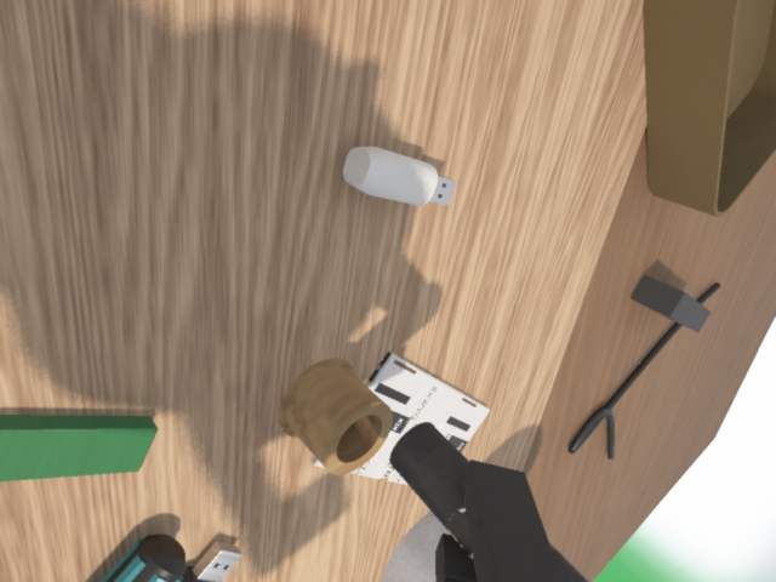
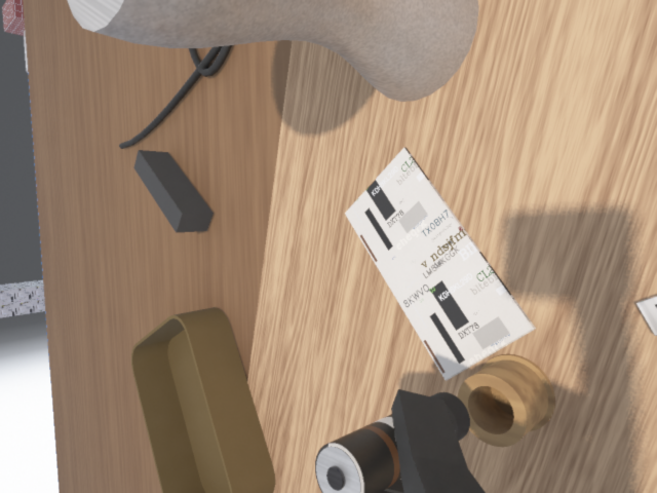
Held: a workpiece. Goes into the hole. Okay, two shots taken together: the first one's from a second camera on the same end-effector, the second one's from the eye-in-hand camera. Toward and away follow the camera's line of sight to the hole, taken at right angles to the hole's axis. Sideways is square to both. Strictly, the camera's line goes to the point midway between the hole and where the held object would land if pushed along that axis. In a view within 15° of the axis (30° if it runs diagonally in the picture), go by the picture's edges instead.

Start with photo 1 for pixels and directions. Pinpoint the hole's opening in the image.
x=359, y=439
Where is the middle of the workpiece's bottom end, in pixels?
x=411, y=443
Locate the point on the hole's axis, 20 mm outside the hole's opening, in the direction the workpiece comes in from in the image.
x=399, y=479
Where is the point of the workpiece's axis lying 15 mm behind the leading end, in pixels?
x=442, y=477
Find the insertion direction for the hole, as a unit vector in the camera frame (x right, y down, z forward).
[-0.64, -0.43, 0.64]
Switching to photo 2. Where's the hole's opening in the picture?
x=490, y=410
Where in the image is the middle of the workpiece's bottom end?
x=448, y=416
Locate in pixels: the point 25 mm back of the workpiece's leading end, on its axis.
x=413, y=435
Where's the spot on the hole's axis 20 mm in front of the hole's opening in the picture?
x=465, y=428
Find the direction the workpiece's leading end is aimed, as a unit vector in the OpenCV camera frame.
[0.67, 0.01, 0.74]
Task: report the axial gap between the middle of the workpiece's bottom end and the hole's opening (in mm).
13.2
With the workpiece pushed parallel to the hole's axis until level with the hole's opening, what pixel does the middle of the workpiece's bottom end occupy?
x=464, y=405
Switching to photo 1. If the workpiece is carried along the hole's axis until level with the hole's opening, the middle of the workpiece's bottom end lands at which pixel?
x=385, y=419
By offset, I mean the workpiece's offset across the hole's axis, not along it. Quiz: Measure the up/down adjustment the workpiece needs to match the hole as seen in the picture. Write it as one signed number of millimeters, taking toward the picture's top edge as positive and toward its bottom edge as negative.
-10.2 mm
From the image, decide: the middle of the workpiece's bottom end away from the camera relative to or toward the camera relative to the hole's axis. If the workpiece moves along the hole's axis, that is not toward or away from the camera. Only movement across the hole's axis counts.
Away
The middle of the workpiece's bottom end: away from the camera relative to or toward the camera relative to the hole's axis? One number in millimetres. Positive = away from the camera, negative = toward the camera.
3.4
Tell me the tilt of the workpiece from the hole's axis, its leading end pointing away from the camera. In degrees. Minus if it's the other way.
-4
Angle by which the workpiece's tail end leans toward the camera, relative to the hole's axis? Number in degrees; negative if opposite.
-4
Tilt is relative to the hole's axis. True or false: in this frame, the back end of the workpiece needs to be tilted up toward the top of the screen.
True
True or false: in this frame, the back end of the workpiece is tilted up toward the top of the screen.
False
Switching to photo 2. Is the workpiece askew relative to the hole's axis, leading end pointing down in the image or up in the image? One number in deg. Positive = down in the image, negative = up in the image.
2
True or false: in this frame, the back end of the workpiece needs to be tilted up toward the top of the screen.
False
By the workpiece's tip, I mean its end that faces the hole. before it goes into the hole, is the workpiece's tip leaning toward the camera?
no
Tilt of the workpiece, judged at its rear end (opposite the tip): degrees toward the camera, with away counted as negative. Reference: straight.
5°
